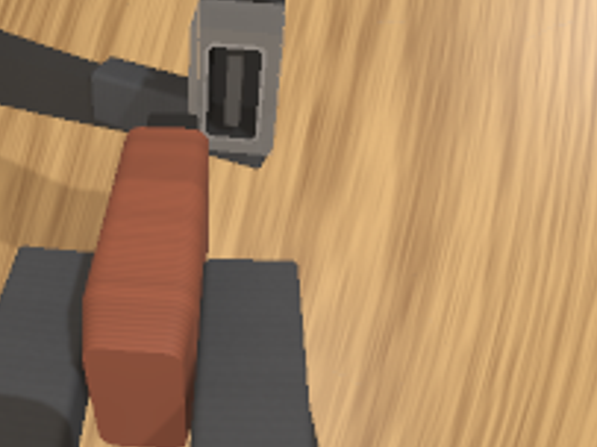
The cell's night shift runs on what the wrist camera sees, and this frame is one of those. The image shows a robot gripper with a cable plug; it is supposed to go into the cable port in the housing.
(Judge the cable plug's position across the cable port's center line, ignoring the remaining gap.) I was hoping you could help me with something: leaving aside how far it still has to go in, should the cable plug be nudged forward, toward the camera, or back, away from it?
forward
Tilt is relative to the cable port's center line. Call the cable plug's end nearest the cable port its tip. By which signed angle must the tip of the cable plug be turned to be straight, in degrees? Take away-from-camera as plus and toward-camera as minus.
-3.0°
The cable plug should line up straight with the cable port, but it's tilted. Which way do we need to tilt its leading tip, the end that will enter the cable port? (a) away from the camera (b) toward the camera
b
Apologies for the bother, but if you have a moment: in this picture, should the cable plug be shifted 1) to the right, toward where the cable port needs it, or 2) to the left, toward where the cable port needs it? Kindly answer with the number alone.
1
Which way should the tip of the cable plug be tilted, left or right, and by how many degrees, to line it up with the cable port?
Right, 3.8 degrees
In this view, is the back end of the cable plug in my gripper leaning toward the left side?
No
